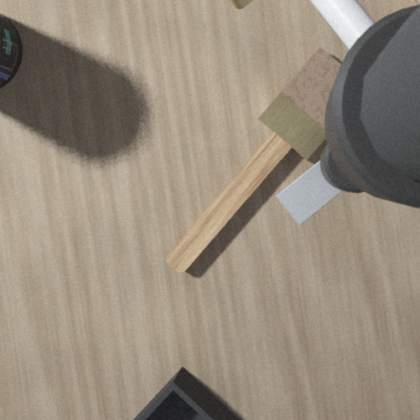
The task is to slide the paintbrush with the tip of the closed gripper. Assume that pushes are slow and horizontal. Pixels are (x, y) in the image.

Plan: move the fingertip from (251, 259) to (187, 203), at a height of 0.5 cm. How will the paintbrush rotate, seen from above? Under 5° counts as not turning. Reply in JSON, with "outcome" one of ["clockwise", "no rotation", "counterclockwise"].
{"outcome": "clockwise"}
